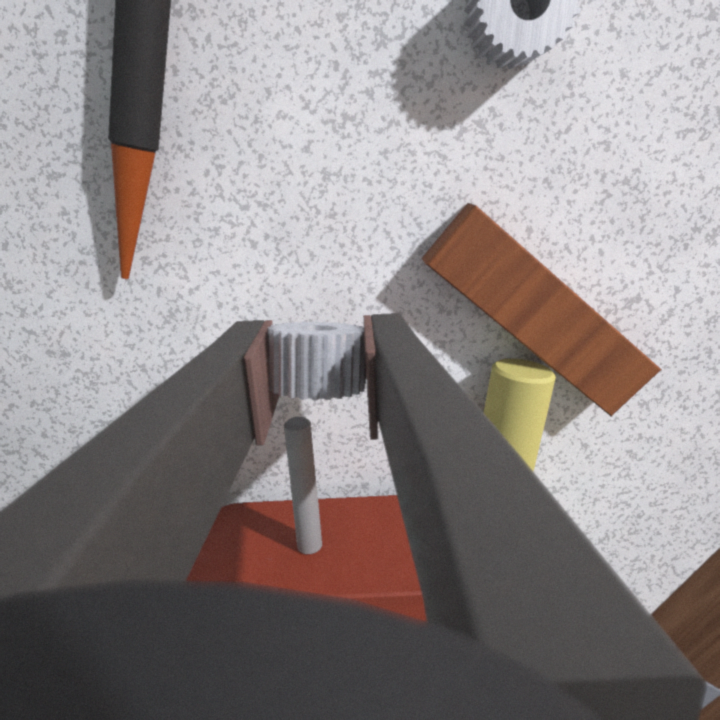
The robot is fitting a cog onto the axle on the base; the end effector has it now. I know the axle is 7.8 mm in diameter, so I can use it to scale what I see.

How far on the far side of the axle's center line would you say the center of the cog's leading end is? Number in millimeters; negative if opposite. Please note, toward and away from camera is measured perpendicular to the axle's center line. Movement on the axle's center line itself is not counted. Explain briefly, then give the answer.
Leading end at (317, 386), axle at (297, 421)
Gap along the axis ≈ 12.1 mm
Pushed straight on, it lands at (320, 426)
Its miss has a component of 7.9 px nearer to the camera
Scale that way ≈ 1.67 px/mm
Offset = 7.9 / 1.67 = 4.7 mm
Answer: -4.7
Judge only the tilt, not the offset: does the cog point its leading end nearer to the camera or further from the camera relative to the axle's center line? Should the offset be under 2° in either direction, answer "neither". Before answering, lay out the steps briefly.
Leading end at (317, 386)
10 mm back along its center line: (317, 350)
If it were straight, that would be at (314, 352)
The difference has a component of 2.0 px further from the camera
At about 1.28 px/mm, that's 2.0 / 1.28 = 1.6 mm
Its rear end leans asin(1.6 / 10) = 9° that way, so its leading end points nearer to the camera
Answer: nearer
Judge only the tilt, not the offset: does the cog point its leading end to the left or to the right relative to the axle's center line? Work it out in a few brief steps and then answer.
Leading end at (317, 386)
10 mm back along its center line: (317, 350)
If it were straight, that would be at (314, 352)
The difference has a component of 3.8 px to the right
At about 3.79 px/mm, that's 3.8 / 3.79 = 1.0 mm
Its rear end leans asin(1.0 / 10) = 6° that way, so its leading end points to the left
Answer: left
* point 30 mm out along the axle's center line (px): (286, 320)
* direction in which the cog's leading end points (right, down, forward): [-0.03, 0.98, 0.18]
